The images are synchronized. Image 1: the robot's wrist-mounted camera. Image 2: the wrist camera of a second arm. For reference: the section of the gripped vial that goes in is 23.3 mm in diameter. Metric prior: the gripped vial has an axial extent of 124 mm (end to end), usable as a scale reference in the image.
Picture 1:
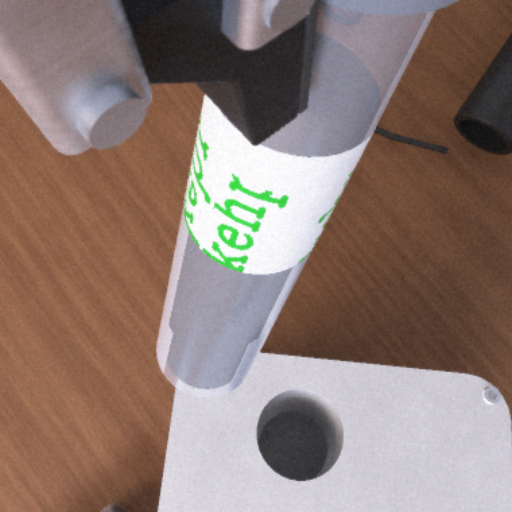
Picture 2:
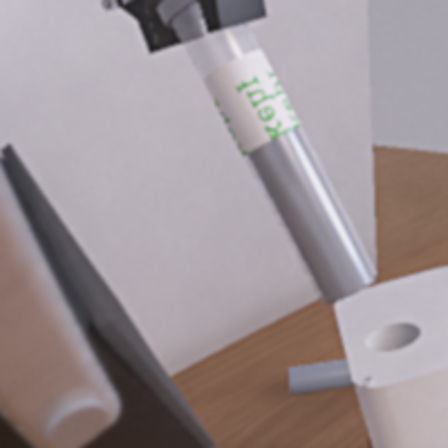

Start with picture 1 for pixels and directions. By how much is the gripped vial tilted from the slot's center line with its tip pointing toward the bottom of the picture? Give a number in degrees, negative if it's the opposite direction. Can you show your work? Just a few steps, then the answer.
Tip at (205, 351)
50 mm back along its center line: (241, 246)
If it were straight, that would be at (182, 293)
The difference has a component of 50.3 px toward the top of the picture
At about 5.41 px/mm, that's 50.3 / 5.41 = 9.3 mm
Its tail end leans asin(9.3 / 50) = 11° that way, so its tip points toward the bottom of the picture
So: 11
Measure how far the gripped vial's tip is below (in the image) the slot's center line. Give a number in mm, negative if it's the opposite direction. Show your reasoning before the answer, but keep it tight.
Tip at (205, 351), slot at (300, 433)
Gap along the axis ≈ 37.4 mm
Pushed straight in, it lands at (215, 376)
Its miss has a component of 57.1 px toward the top of the picture
Scale that way ≈ 3.66 px/mm
Offset = 57.1 / 3.66 = 15.6 mm
So: -15.6
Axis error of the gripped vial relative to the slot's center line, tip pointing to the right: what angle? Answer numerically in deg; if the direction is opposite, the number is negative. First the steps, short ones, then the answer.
Tip at (205, 351)
50 mm back along its center line: (241, 246)
If it were straight, that would be at (182, 293)
The difference has a component of 56.6 px to the right
At about 5.63 px/mm, that's 56.6 / 5.63 = 10.1 mm
Its tail end leans asin(10.1 / 50) = 12° that way, so its tip points to the left
So: -12
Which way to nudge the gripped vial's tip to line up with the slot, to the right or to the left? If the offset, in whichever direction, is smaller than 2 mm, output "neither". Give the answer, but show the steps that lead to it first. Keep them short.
Tip at (205, 351), slot at (300, 433)
Gap along the axis ≈ 37.4 mm
Pushed straight in, it lands at (215, 376)
Its miss has a component of 84.7 px to the left
Scale that way ≈ 3.52 px/mm
Offset = 84.7 / 3.52 = 24.1 mm
So: right
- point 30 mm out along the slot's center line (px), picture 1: (306, 422)
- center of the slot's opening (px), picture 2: (393, 336)
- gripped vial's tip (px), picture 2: (349, 289)
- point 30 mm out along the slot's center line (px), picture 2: (377, 273)
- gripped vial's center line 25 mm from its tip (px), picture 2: (318, 230)
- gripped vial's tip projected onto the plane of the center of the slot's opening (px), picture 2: (373, 374)
